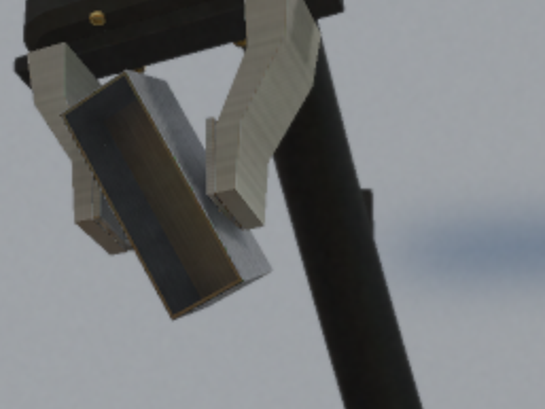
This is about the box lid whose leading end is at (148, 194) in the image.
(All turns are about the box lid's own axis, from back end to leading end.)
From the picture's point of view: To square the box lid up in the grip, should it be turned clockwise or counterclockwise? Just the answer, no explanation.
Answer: Clockwise
